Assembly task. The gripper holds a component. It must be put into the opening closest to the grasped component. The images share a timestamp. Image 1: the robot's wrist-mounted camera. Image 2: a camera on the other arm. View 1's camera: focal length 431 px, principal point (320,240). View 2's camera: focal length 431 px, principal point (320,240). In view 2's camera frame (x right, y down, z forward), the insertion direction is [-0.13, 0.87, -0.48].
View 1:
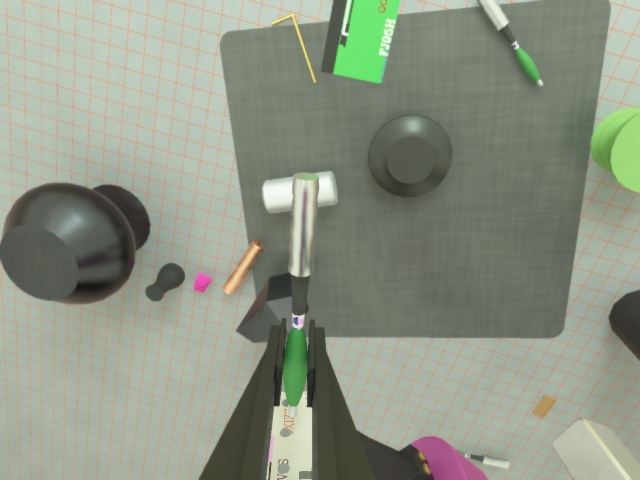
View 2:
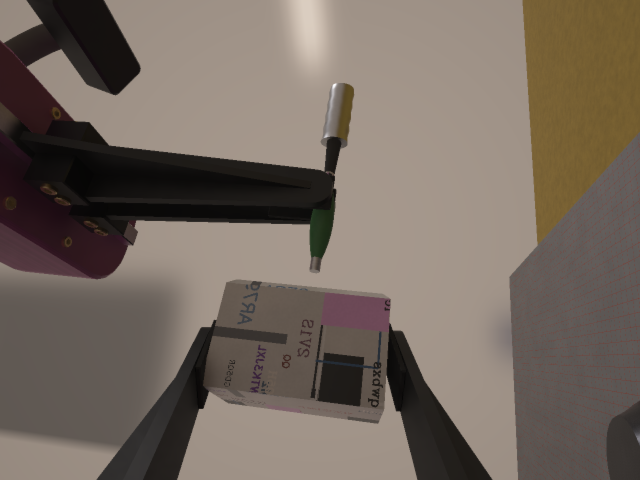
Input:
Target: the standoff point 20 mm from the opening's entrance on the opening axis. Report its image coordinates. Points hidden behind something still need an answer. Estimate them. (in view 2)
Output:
(324,254)
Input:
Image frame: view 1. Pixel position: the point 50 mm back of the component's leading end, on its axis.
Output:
(299,290)
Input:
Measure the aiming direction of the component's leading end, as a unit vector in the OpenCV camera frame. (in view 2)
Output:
[-0.14, 0.90, -0.41]
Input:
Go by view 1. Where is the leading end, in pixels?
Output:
(292,413)
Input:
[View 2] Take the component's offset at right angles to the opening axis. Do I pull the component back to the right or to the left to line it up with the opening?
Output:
right
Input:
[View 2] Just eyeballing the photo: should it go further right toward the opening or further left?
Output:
It should go further right.
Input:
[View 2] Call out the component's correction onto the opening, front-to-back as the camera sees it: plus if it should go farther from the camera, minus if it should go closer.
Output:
+2.8 mm
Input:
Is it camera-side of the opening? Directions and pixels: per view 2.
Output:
Yes.
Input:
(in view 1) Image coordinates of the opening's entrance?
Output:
(285,432)
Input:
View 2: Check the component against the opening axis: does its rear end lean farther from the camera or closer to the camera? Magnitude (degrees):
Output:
closer, 4°
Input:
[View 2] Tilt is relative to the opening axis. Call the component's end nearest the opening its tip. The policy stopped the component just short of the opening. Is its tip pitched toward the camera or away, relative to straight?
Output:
Its tip is pitched away from the camera.
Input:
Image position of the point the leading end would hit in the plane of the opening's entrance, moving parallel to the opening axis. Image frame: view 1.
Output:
(293,437)
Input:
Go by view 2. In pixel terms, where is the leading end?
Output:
(314,271)
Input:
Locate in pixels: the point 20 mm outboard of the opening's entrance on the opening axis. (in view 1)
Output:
(283,389)
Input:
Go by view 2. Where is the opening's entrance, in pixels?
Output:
(317,304)
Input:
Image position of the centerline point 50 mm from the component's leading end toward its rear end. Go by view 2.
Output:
(331,157)
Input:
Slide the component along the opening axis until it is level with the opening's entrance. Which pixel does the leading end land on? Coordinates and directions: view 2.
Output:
(309,300)
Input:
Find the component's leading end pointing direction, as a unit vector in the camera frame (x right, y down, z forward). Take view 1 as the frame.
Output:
[-0.07, 0.93, 0.35]
